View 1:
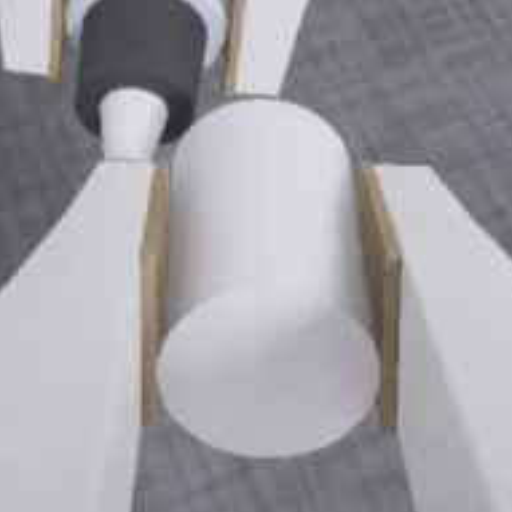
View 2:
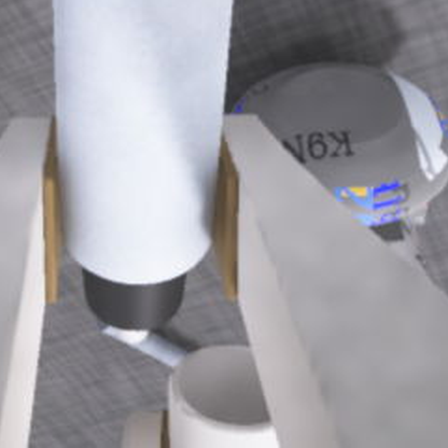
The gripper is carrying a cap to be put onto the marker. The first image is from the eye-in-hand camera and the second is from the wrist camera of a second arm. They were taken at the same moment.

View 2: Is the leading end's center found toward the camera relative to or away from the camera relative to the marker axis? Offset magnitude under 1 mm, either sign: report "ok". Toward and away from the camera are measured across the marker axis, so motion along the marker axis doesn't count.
toward

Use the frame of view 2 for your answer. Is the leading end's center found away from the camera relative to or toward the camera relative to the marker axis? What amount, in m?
0.0044 m toward

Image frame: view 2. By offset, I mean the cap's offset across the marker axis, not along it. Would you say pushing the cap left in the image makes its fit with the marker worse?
No

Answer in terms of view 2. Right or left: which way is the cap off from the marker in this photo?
It's off to the right.

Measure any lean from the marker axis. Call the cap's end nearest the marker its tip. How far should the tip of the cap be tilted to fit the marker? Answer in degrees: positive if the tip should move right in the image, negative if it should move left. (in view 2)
+4°

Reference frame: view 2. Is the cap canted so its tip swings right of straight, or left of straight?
Left

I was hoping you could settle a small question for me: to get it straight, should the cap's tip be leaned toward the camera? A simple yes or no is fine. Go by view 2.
Yes
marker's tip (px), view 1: (125, 169)
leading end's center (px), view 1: (260, 173)
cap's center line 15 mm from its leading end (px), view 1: (264, 268)
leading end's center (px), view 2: (235, 384)
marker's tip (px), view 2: (132, 328)
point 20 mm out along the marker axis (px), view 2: (130, 414)
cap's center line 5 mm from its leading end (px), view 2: (235, 416)
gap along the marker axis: 0.0034 m
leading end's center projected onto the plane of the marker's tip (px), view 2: (237, 368)
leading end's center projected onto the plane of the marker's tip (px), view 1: (261, 147)

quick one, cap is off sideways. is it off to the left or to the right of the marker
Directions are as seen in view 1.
to the right

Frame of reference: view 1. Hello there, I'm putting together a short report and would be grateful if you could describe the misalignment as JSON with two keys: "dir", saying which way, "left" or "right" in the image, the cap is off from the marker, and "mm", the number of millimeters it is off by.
{"dir": "right", "mm": 14.8}

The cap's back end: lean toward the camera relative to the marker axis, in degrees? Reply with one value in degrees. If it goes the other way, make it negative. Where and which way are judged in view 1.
19
